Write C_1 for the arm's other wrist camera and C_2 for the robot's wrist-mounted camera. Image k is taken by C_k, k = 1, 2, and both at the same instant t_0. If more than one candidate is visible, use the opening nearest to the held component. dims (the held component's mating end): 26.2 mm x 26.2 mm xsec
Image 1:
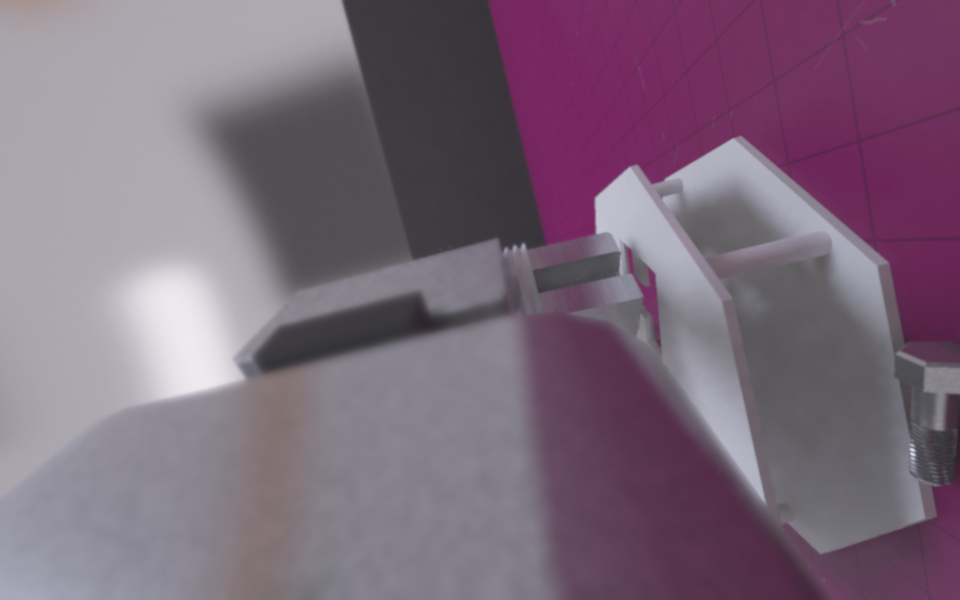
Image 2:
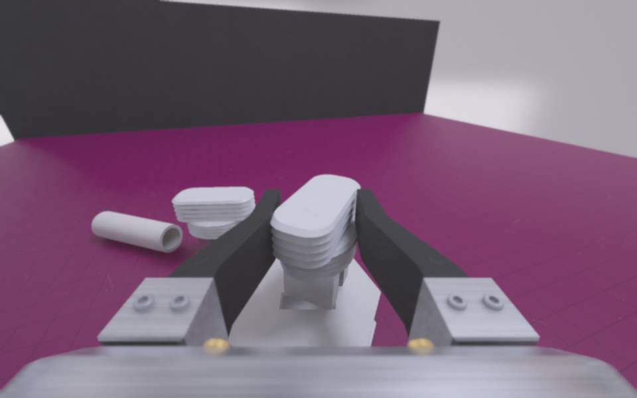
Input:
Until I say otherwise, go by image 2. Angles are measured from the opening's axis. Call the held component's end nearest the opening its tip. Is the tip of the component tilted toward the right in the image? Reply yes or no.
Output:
no
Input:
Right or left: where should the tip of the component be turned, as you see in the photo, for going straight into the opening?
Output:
right
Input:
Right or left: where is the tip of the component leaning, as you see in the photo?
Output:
left
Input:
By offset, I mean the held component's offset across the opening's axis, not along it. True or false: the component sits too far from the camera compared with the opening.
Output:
False
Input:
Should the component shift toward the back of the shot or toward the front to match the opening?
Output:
Toward the back
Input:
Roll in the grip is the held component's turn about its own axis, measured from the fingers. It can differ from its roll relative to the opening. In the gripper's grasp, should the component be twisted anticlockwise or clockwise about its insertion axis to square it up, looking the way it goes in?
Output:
Anticlockwise
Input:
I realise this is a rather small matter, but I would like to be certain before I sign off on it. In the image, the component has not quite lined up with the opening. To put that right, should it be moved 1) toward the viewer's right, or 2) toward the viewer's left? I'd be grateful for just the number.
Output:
2
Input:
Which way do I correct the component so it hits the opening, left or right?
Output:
left
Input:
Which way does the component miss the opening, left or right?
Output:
right
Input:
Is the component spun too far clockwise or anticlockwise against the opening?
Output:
clockwise
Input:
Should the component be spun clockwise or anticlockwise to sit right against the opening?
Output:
anticlockwise
